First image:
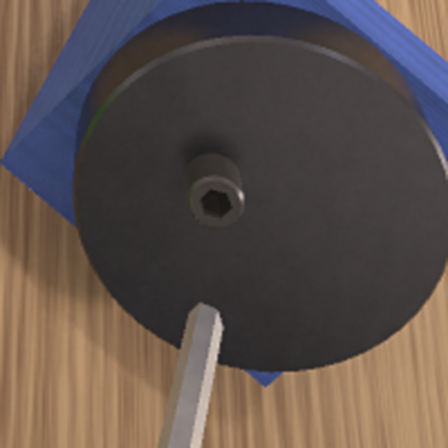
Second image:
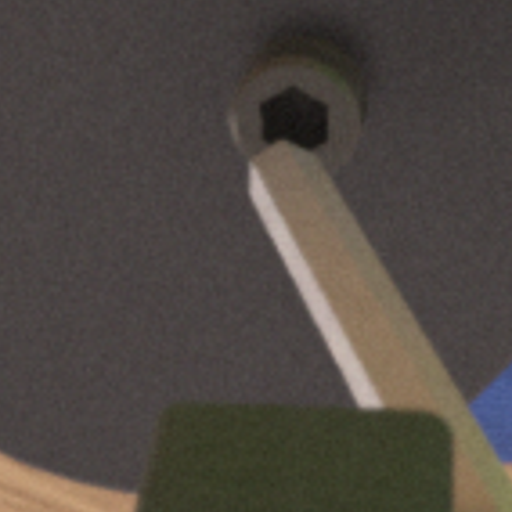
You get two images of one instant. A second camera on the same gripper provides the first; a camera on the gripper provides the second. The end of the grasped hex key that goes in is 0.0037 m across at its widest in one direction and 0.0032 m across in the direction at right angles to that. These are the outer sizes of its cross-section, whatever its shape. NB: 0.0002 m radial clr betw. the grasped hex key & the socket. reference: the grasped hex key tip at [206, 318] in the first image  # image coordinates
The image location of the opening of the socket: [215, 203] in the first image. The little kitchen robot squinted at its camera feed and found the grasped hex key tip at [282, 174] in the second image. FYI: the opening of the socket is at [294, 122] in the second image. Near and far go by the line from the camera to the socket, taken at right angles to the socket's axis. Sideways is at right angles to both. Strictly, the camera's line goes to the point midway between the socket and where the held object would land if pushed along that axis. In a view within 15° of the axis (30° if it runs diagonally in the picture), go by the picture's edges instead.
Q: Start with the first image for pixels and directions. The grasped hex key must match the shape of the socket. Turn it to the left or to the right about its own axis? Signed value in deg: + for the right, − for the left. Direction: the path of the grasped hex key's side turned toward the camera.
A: 0

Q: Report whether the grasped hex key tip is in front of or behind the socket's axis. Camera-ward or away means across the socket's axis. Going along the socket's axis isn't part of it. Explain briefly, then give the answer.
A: The first image: tip at [206, 318], socket at [215, 203]
The second image: tip at [282, 174], socket at [294, 122]
Let g be the gap along the axis, d the offset away from the first image's camera, and s the offset to the right in the first image
s ≈ -2.6 mm
In the first image it looks 10.9 mm out along the axis: 0.63 g + 0.78 d + 0.01 s = 10.9
In the second image it looks 0.3 mm across the axis (right is positive): -0.92 d - 0.4 s = 0.3
Solving: g = 16.3 mm, d = 0.8 mm
So: Behind

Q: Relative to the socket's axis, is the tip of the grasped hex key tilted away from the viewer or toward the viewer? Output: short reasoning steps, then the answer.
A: Tip at [206, 318]
10 mm back along its center line: [193, 380]
If it were straight, that would be at [214, 401]
The difference has a component of 17.4 px toward the viewer
At about 8.69 px/mm, that's 17.4 / 8.69 = 2.0 mm
Its tail end leans asin(2.0 / 10) = 12° that way, so its tip points away from the viewer
So: Away

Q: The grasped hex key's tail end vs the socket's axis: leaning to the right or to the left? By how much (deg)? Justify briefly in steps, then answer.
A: Tip at [206, 318]
10 mm back along its center line: [193, 380]
If it were straight, that would be at [214, 401]
The difference has a component of 19.1 px to the left
At about 9.98 px/mm, that's 19.1 / 9.98 = 1.9 mm
Its tail end leans asin(1.9 / 10) = 11° that way, so its tip points to the right
So: Left, 11°

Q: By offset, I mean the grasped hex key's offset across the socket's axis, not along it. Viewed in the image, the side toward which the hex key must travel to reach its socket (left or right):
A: Right

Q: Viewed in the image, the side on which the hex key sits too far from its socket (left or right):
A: Left
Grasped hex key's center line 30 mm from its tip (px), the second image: [414, 408]
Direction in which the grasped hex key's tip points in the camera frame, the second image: [-0.29, -0.44, 0.85]
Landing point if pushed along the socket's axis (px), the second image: [315, 79]
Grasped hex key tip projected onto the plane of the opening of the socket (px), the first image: [195, 210]

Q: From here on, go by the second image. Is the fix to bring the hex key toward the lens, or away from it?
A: Away from the lens, 2.7 mm.

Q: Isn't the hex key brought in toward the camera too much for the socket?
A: Yes

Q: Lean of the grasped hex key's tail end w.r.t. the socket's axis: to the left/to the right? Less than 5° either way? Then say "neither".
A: Right

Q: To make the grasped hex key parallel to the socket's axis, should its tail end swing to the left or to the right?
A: Left
